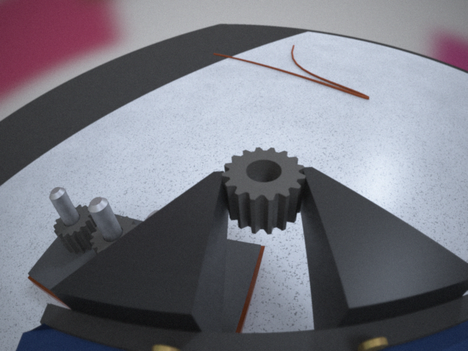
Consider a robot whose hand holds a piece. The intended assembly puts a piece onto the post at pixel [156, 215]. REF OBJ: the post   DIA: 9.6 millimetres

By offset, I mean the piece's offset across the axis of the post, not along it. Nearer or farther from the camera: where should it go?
farther

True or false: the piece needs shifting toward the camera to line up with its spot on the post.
False

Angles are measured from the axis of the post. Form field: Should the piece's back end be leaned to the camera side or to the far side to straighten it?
The back end should be leaned 4° to the far side.

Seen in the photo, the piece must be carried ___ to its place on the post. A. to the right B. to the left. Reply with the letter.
B

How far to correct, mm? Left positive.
37 mm
